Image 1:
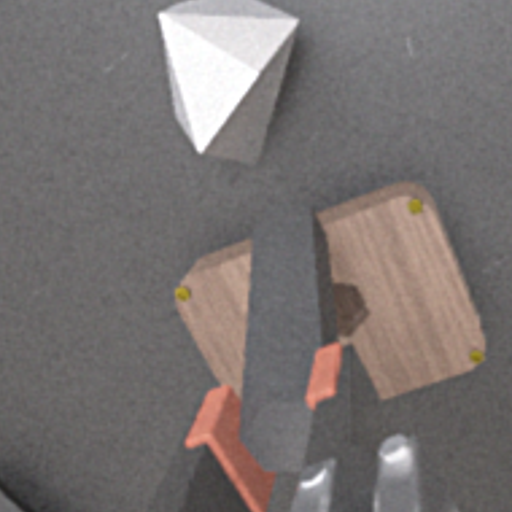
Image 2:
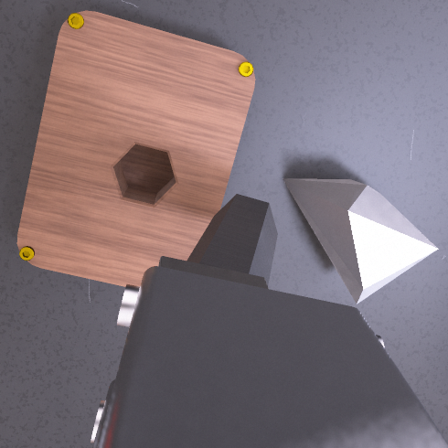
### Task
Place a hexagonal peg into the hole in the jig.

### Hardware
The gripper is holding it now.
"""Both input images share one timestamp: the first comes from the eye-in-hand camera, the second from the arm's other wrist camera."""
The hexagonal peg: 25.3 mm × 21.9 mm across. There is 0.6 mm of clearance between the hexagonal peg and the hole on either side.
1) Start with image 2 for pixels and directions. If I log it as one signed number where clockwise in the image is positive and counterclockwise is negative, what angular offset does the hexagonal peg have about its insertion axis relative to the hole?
-2°

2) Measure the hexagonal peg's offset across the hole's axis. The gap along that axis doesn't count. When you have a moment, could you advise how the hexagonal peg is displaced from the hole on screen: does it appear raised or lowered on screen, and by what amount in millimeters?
Lowered, 15.0 mm

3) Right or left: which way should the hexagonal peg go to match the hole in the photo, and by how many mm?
Left, 39.9 mm

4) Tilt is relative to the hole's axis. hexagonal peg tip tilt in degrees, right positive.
13

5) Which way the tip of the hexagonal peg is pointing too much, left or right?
It points too much to the right.
